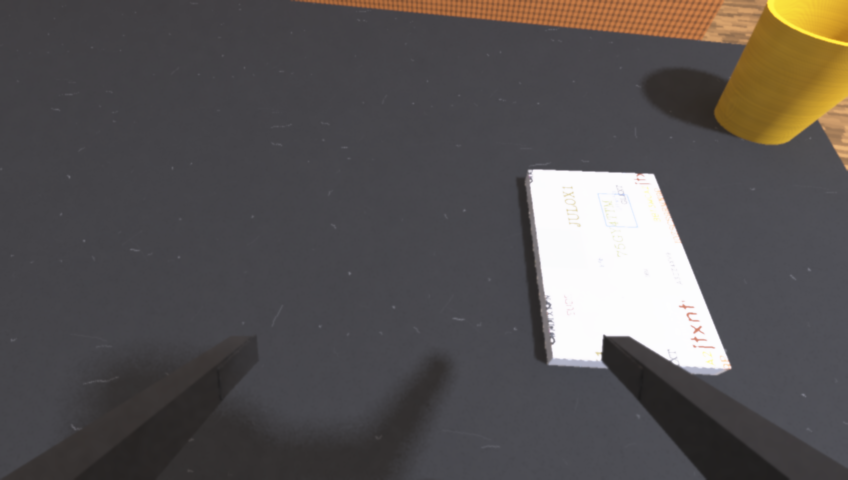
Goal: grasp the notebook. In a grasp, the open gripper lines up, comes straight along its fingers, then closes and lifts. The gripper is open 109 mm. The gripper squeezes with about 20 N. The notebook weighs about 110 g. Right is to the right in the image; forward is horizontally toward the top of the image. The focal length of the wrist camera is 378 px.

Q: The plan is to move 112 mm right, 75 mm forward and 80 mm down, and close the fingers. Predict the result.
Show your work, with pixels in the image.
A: Open fingertips: (522, 270) and (704, 270)
Their height above the table: 8 mm
Way in: clear.
The fingers overlap it by 9 mm from their tips.
Width at the pads: 88 mm
Once gripped, the pads press on it about 5° from head-on.
Weight: about 110 g
Center of mass: (607, 256)
The pads can hold that.
Answer: It's held firmly, and lifts cleanly.

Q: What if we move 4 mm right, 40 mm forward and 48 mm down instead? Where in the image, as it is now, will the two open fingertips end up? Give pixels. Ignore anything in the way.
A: (324, 300) and (550, 300)

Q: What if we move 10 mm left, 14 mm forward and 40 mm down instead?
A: (278, 347) and (534, 347)

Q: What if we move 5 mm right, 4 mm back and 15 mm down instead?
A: (286, 373) and (604, 373)

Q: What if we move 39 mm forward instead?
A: (284, 246) and (572, 245)

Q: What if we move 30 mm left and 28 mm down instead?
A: (205, 373) and (492, 373)

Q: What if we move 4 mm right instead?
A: (269, 347) and (612, 347)
